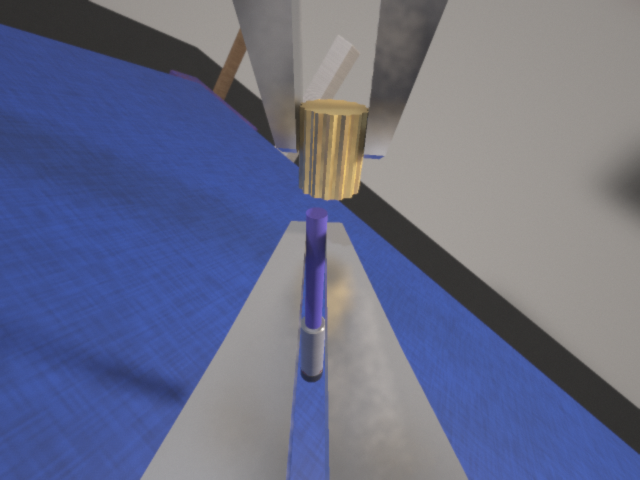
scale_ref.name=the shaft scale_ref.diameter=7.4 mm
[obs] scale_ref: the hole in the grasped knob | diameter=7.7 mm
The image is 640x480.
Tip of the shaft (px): [316, 213]
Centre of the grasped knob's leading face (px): [328, 186]
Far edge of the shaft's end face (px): [317, 207]
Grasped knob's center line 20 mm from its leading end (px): [333, 118]
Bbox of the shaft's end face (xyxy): [306, 207, 327, 218]
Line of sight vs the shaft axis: 58 deg
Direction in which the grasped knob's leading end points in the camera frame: [-0.05, 0.82, 0.58]

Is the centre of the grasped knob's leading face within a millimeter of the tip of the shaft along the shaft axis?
No
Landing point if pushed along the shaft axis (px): [326, 217]

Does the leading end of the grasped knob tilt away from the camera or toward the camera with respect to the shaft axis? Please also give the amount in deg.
Toward, 2 deg

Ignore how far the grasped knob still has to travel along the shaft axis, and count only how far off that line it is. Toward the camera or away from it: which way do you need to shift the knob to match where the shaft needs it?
Away

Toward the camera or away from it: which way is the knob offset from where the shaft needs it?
Toward
